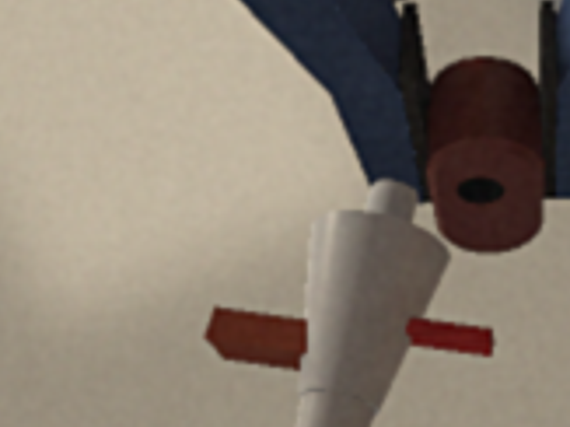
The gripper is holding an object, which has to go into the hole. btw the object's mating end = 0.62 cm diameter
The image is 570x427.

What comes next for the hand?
Swing the object's tail end 10° to the right and 5° nearer to the camera, pivoting on its tip. Move the object 11.6 mm to the right and 10.7 mm further from the camera. Then slide it straight in.
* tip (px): (395, 192)
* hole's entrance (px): (480, 190)
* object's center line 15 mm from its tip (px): (367, 297)
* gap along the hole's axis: 7.9 mm
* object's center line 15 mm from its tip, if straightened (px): (389, 295)
